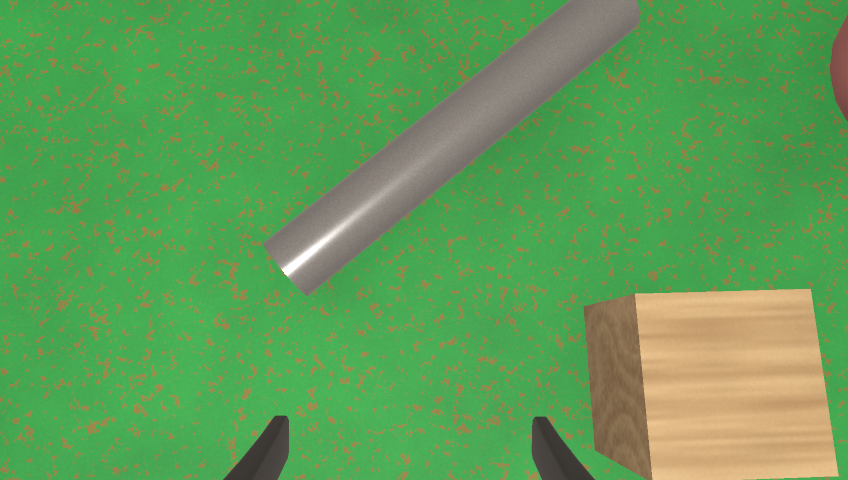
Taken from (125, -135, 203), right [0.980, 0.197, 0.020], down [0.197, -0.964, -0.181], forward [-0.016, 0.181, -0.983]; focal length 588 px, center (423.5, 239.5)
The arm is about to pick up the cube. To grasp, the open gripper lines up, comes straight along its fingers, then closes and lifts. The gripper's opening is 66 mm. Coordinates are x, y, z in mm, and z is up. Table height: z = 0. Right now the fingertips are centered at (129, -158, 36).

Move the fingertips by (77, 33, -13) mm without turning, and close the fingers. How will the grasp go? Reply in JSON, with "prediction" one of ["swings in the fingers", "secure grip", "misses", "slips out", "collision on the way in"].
{"prediction": "secure grip"}

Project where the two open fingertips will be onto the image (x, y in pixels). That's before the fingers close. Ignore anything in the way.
(575, 370) and (793, 371)

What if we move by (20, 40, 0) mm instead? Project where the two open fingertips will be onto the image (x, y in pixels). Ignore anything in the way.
(392, 306) and (624, 308)
